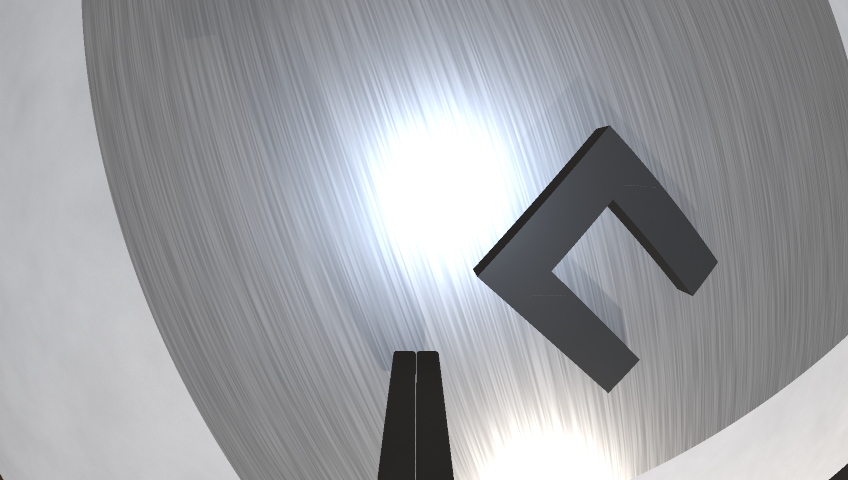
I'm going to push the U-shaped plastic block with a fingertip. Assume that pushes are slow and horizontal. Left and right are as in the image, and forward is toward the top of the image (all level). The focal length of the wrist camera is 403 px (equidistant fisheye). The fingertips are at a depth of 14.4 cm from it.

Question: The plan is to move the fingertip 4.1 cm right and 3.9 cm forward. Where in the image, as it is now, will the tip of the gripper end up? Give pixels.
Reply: (530, 275)

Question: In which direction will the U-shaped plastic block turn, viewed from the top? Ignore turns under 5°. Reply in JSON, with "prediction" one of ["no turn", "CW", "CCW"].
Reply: {"prediction": "CW"}
